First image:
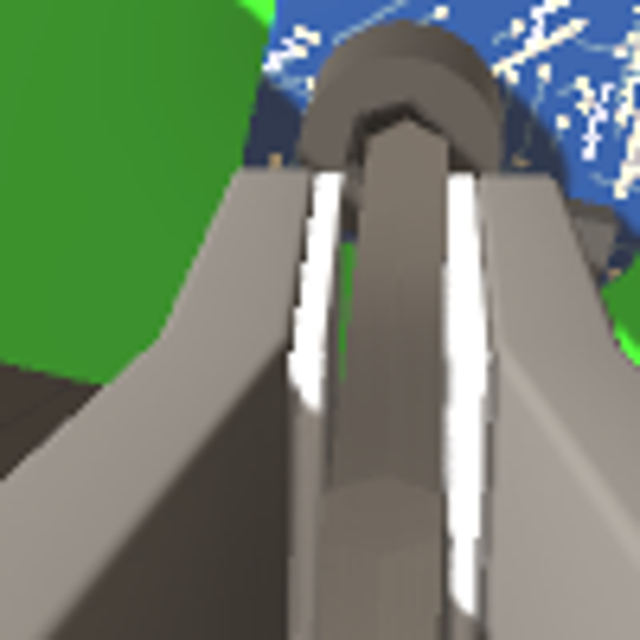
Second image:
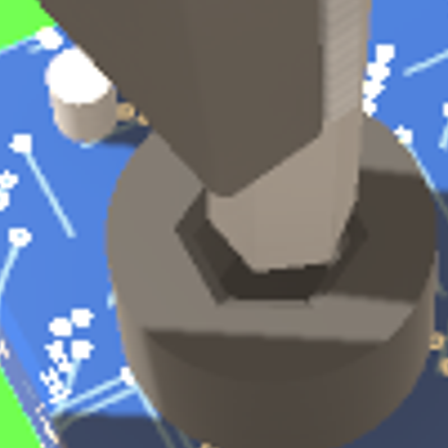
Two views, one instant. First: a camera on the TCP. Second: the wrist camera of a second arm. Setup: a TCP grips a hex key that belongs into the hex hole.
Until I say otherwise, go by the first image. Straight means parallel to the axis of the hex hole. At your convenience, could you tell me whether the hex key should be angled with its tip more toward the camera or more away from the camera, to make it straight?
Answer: Away

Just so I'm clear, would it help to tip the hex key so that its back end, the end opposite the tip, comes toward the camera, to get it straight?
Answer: Yes

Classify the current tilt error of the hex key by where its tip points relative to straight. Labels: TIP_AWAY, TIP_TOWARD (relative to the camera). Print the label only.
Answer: TIP_TOWARD

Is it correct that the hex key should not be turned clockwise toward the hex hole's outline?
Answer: No

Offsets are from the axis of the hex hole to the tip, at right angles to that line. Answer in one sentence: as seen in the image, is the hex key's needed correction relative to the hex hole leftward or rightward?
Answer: Its needed correction is leftward.

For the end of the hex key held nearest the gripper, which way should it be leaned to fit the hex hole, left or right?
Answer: left
